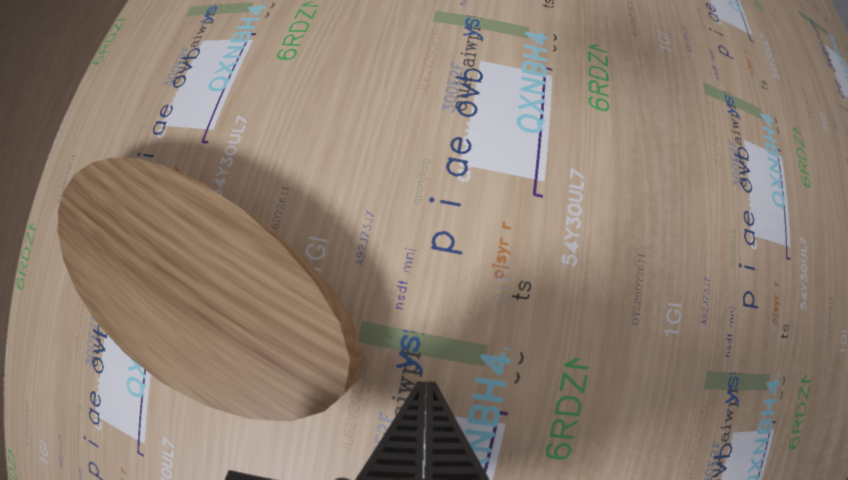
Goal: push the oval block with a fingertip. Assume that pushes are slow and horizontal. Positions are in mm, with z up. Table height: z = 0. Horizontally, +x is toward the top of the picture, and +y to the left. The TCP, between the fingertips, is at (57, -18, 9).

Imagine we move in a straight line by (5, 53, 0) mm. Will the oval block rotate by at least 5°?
Yes
